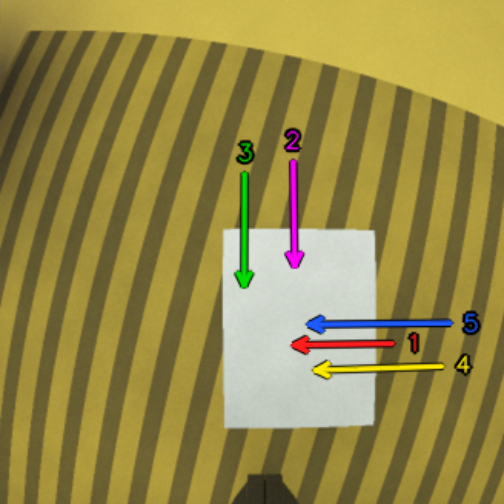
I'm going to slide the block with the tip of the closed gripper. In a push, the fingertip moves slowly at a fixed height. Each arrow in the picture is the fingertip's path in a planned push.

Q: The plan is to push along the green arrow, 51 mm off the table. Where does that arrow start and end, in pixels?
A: From [244, 173] to [244, 285]

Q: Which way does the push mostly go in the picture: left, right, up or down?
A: down

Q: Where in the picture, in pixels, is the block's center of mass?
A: [293, 325]

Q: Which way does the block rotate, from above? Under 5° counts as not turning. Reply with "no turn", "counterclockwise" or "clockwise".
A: counterclockwise
